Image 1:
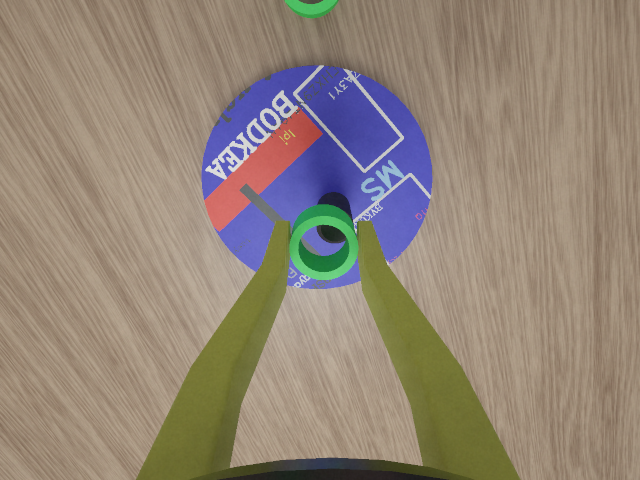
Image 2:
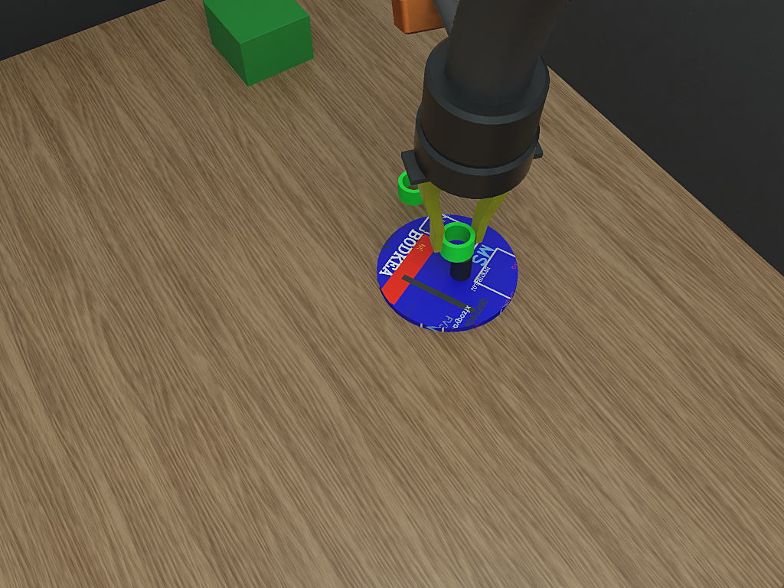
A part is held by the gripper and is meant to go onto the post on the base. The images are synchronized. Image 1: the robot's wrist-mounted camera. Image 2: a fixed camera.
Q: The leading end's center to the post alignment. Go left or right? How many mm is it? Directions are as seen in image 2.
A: 4.7 mm right

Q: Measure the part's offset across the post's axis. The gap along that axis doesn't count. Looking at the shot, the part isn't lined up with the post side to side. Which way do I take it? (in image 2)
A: Right

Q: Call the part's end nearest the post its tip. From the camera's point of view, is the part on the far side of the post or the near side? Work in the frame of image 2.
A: The near side

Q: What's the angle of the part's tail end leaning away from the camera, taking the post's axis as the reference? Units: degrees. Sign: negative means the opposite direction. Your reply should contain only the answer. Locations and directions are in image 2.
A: 3.5
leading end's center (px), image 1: (323, 234)
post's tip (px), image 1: (335, 228)
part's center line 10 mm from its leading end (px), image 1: (323, 242)
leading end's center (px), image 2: (456, 249)
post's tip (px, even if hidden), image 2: (462, 252)
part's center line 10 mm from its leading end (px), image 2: (457, 240)
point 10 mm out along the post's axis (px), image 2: (463, 244)
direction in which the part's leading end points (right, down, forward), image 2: [0.02, 0.62, 0.78]
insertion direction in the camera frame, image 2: [0.01, 0.57, 0.82]
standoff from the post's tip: 6.1 mm
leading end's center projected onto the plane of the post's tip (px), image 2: (456, 254)
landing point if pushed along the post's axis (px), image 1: (323, 228)

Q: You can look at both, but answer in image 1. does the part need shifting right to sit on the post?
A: yes
